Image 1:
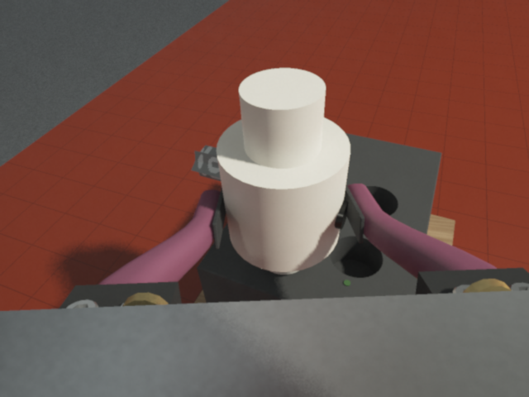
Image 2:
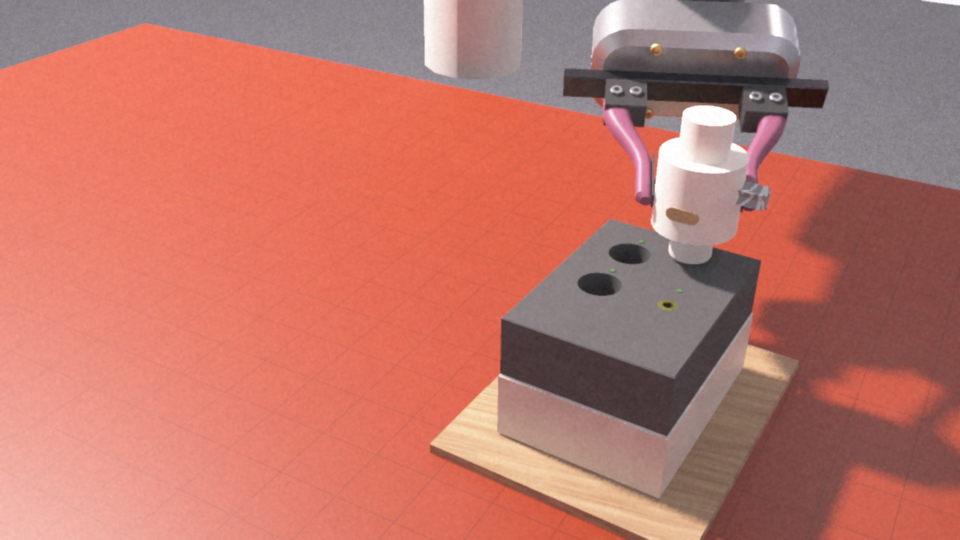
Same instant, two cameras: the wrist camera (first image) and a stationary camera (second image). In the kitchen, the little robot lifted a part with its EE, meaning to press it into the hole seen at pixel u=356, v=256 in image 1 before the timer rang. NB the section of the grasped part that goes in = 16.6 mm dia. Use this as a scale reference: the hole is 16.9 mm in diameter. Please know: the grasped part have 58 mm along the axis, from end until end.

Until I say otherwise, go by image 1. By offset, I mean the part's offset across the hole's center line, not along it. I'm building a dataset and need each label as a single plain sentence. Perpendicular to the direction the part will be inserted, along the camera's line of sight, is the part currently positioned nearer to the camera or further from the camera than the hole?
It is positioned nearer to the camera.
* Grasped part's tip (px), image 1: x=284, y=254
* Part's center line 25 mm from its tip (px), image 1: x=283, y=197
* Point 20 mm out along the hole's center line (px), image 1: x=365, y=213
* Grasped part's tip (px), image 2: x=689, y=253
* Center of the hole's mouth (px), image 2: x=629, y=253
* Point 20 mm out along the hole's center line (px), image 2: x=634, y=208
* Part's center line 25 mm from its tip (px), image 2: x=697, y=197
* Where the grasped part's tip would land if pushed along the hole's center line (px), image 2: x=689, y=257
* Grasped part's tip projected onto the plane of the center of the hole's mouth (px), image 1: x=284, y=257
